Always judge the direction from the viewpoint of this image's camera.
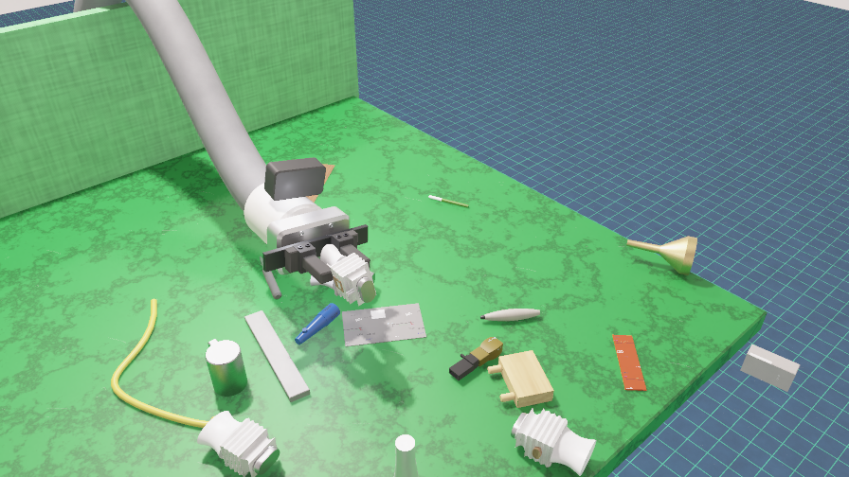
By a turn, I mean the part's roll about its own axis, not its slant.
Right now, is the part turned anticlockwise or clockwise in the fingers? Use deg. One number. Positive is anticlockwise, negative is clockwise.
15.7
